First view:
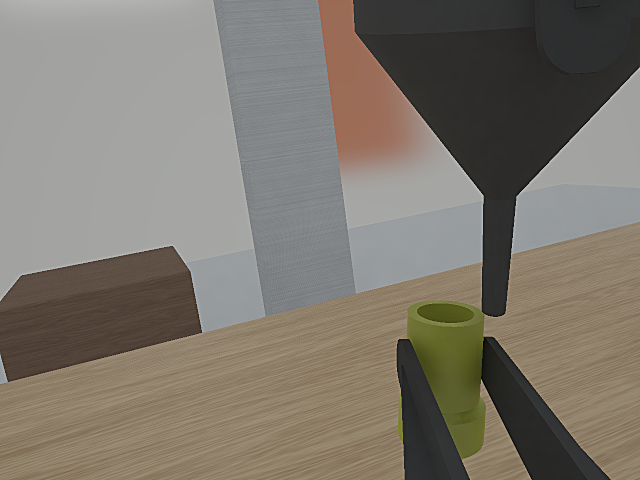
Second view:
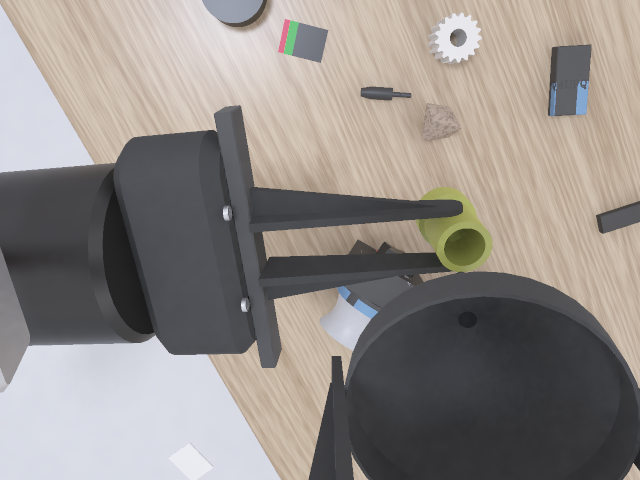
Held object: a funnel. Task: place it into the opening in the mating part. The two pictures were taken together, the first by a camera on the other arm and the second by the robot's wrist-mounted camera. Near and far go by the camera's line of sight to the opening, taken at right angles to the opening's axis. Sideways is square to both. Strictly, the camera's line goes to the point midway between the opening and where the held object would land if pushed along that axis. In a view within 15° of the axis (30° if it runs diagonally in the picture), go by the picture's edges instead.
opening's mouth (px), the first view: (445, 312)
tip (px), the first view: (493, 310)
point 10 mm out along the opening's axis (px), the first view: (447, 270)
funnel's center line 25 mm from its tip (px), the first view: (499, 208)
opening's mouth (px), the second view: (464, 247)
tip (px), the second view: (461, 279)
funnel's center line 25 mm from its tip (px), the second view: (466, 314)
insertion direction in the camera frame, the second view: [-0.01, -0.39, 0.92]
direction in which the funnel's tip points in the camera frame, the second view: [0.18, -0.33, 0.93]
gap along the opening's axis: 1 mm
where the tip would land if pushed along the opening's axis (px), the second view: (460, 278)
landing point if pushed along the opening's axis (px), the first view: (493, 313)
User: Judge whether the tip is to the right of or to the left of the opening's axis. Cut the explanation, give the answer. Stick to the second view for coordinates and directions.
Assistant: left
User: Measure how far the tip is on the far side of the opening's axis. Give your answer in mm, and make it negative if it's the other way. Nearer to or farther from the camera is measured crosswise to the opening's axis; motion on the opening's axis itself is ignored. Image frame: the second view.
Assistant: 9
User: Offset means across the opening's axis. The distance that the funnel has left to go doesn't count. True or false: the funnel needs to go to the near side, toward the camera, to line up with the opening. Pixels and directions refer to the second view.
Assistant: True
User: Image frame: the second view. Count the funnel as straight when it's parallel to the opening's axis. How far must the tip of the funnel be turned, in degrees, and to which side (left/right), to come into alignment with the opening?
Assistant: 8 degrees, left
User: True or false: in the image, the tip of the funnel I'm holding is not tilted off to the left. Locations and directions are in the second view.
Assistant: True
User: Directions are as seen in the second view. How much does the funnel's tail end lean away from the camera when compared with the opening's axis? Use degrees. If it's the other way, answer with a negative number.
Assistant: -9
